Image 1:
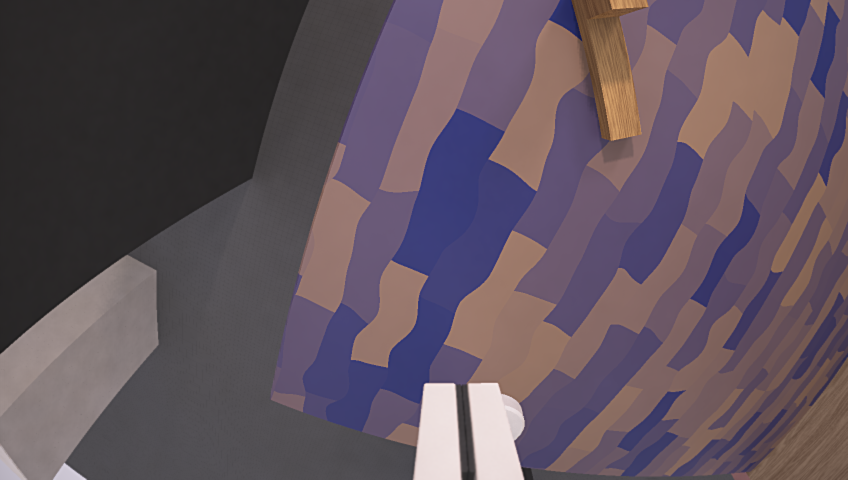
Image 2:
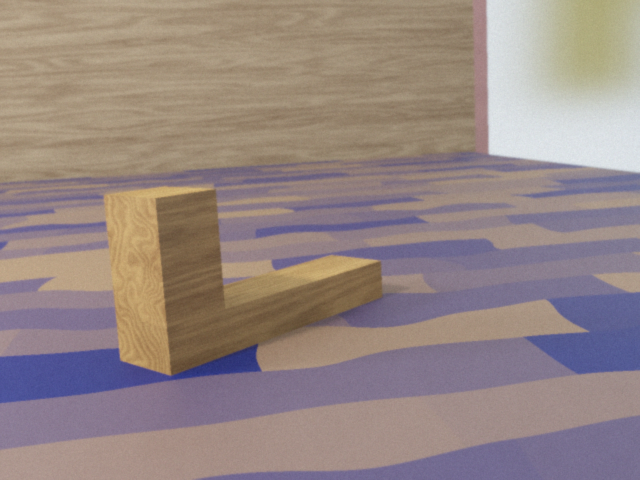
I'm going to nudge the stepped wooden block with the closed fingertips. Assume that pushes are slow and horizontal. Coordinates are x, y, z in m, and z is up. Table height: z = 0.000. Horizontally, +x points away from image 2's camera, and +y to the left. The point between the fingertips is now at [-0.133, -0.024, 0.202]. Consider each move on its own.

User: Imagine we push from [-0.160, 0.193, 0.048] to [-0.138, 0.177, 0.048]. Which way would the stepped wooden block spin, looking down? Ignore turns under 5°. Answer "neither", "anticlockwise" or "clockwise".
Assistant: neither

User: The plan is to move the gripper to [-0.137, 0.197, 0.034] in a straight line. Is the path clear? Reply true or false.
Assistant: false

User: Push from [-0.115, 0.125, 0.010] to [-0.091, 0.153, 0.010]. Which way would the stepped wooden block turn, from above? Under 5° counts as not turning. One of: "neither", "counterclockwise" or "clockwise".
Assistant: counterclockwise
